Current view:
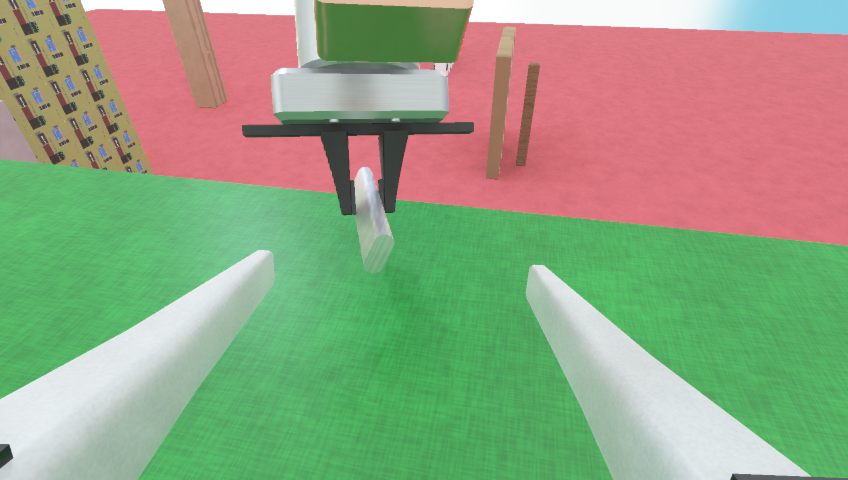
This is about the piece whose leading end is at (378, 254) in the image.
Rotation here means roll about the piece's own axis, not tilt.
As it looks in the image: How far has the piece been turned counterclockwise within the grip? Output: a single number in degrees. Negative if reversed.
-25
